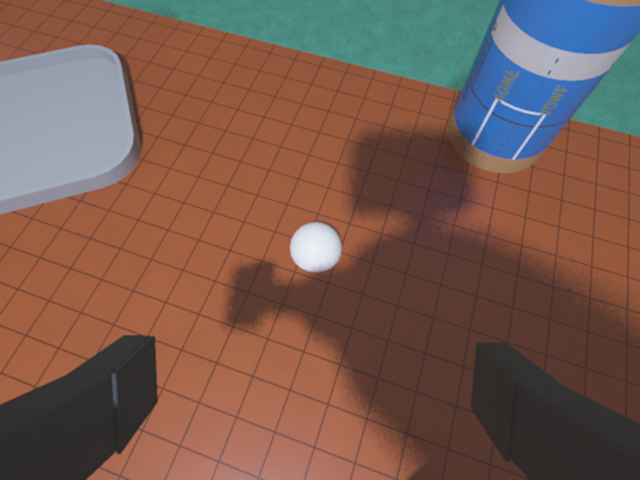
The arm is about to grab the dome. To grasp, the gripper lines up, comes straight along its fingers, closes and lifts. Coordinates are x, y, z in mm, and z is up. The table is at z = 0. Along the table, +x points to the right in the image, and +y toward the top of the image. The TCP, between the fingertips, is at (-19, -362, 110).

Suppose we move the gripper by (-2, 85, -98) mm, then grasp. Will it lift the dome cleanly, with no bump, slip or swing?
No.

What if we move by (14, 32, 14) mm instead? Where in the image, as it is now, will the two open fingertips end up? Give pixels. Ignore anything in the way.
(211, 240) and (524, 246)

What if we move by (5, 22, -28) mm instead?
(209, 317) and (450, 322)

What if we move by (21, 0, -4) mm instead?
(236, 371) and (541, 377)

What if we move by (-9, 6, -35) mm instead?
(170, 365) and (410, 370)

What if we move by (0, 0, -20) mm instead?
(178, 378) and (451, 384)

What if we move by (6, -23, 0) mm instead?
(165, 465) and (512, 472)

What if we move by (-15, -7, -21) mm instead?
(127, 404) and (405, 410)
